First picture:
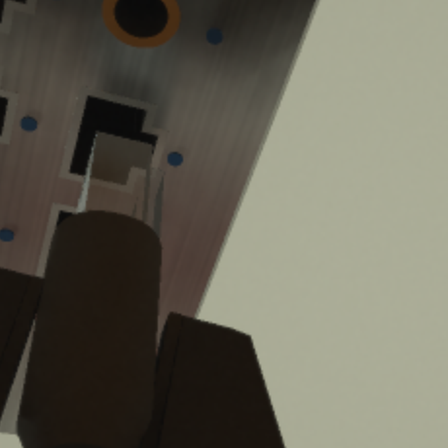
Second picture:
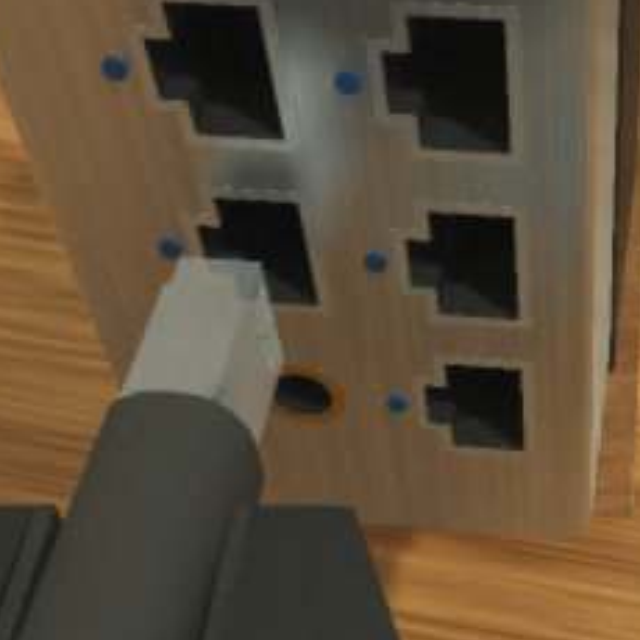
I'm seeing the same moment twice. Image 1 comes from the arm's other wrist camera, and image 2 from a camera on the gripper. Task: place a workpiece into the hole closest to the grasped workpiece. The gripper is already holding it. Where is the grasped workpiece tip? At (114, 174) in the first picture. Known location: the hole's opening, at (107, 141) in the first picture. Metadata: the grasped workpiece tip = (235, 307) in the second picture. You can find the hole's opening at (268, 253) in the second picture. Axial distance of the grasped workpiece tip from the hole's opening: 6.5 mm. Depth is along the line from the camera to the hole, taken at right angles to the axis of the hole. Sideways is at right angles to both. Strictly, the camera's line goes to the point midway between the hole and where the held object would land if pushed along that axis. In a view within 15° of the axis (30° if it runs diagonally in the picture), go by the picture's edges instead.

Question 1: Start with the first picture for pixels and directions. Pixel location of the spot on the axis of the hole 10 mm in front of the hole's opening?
(100, 190)
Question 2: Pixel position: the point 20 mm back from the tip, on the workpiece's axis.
(101, 286)
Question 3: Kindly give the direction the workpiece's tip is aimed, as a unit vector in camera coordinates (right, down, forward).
[-0.13, -0.68, 0.73]
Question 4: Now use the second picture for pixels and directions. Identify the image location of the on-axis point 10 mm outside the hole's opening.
(240, 337)
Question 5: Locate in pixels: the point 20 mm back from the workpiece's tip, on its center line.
(170, 496)
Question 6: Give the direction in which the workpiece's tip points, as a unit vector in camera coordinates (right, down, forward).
[0.10, -0.79, 0.61]
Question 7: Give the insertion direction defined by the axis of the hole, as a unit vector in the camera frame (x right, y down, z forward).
[0.10, -0.79, 0.61]
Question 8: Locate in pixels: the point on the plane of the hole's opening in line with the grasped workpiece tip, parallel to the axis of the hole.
(253, 254)
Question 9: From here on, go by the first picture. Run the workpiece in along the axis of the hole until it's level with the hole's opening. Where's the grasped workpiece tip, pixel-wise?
(118, 143)
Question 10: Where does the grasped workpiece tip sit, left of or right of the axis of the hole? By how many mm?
1 mm right
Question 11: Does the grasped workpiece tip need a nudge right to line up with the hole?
No
